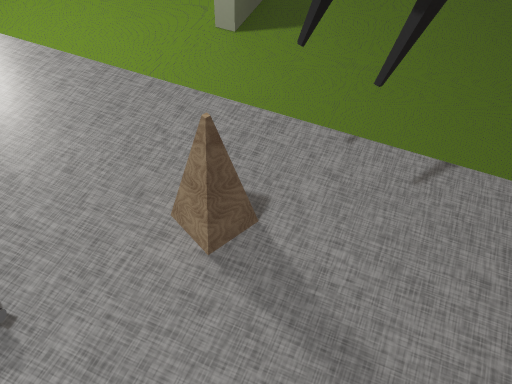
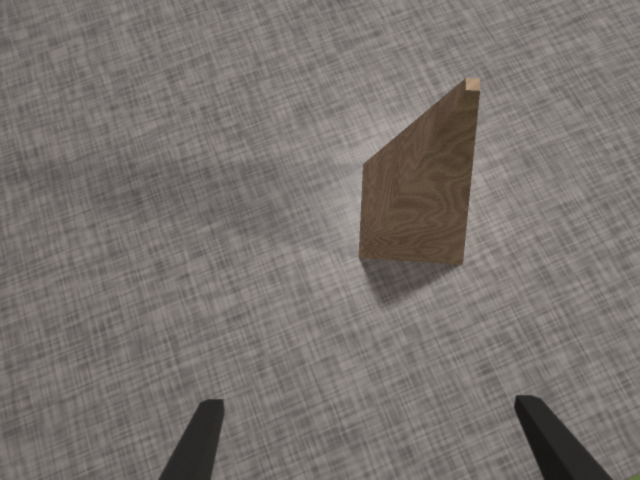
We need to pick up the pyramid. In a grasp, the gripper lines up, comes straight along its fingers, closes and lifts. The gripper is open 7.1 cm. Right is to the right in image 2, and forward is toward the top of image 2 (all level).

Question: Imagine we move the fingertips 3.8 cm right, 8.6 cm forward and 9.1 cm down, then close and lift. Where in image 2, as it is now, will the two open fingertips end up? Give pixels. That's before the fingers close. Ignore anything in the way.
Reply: (353, 207) and (502, 205)

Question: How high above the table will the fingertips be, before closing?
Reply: 5.0 cm

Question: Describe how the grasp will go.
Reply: It's held firmly, and lifts cleanly.
